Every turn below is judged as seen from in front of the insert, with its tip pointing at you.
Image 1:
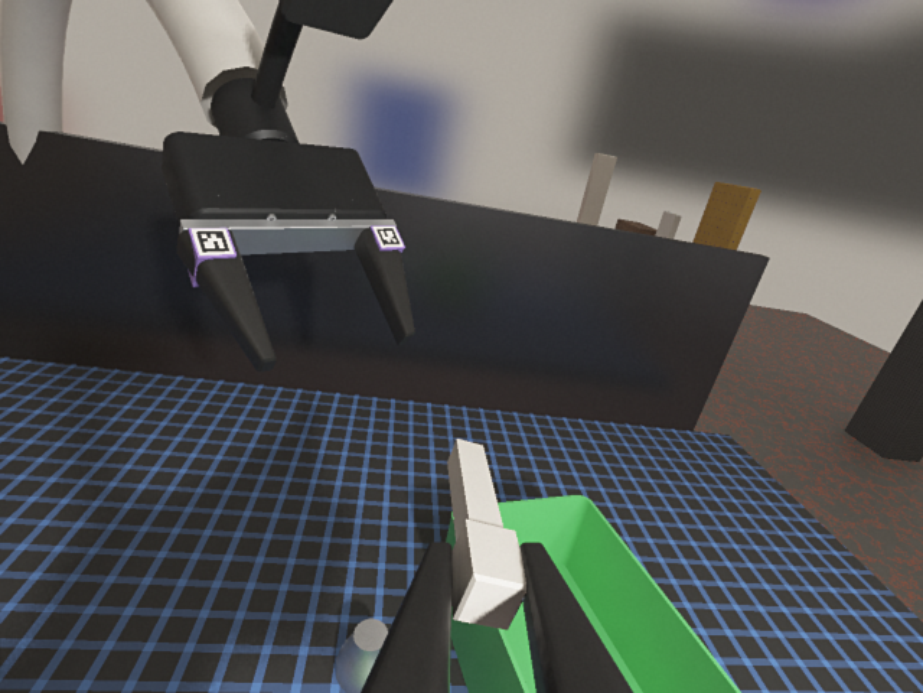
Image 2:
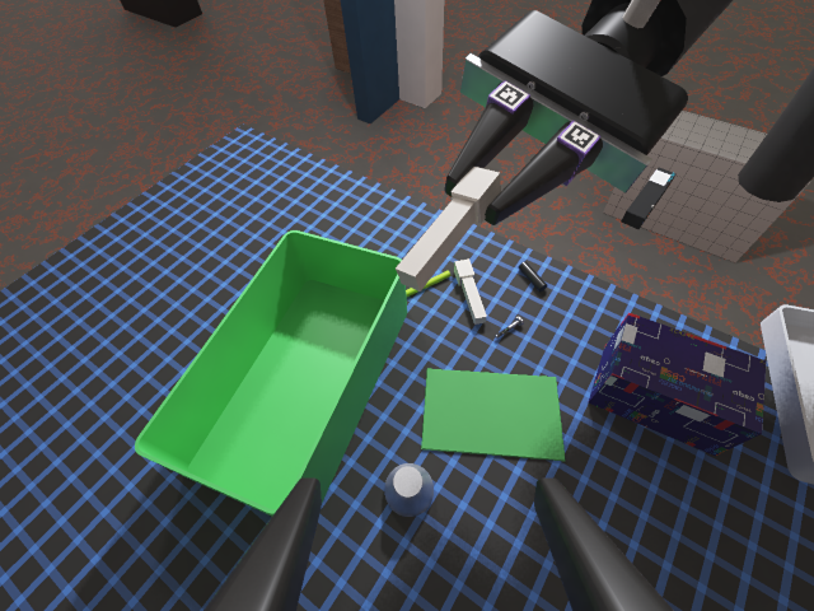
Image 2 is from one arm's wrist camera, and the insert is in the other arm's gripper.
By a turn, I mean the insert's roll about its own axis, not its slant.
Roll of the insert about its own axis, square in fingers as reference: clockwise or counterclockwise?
Counterclockwise
